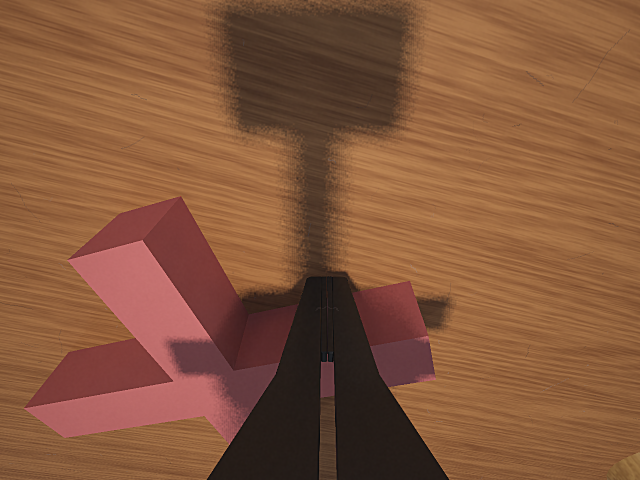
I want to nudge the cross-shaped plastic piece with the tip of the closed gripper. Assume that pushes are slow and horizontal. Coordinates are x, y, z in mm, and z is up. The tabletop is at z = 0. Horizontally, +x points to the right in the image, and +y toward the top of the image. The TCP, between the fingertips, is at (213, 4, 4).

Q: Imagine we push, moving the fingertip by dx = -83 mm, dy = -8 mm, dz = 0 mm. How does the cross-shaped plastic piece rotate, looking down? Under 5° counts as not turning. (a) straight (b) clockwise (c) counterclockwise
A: c
